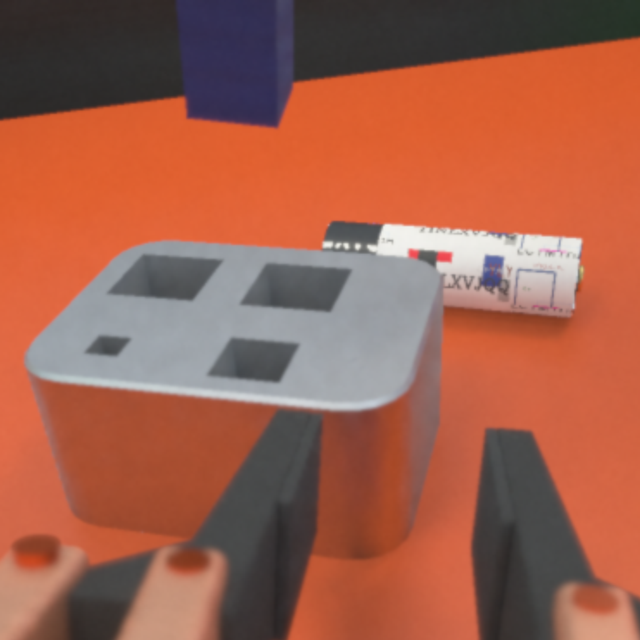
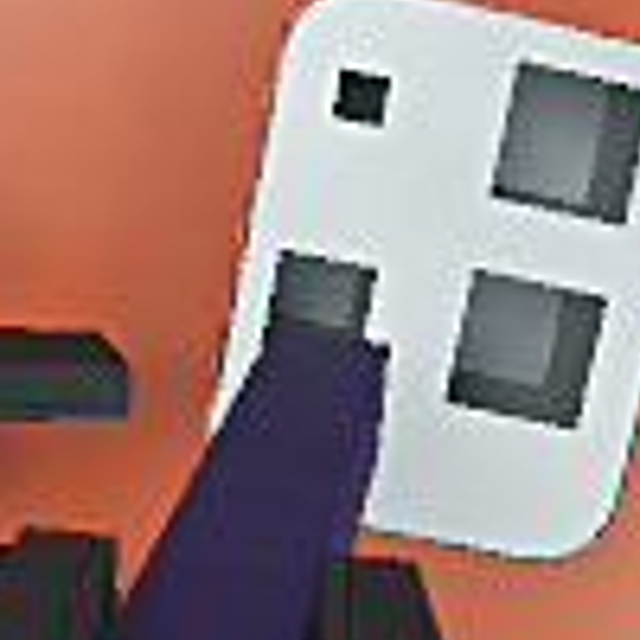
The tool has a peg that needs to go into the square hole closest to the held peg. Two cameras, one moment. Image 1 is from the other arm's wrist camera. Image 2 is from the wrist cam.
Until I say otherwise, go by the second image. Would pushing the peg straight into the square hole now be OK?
Not yet. Tilt the peg's tail end 8° right and 5° up in the image, pivoting on its tip. Turn it 6° clockwise, as seen from its tail end. Shift the peg 0.8 mm right and 3.0 mm up in the image. Then guide it straight in.
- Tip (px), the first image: (241, 103)
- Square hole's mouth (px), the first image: (254, 359)
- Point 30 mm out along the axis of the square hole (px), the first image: (235, 202)
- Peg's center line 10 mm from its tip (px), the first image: (238, 35)
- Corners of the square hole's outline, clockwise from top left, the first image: (231, 337), (300, 343), (279, 383), (205, 375)
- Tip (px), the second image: (325, 393)
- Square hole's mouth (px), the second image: (319, 307)
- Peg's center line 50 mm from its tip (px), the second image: (264, 550)
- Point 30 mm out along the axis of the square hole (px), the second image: (327, 343)
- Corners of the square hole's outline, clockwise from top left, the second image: (279, 248), (378, 268), (358, 365), (259, 345)
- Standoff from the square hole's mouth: 46.0 mm
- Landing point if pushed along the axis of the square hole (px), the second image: (312, 328)
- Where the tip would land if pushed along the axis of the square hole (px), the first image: (270, 361)

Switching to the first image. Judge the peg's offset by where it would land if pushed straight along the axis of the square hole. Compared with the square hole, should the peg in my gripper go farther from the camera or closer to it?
It should go farther from the camera.

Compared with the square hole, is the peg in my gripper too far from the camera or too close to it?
It's too close to the camera.
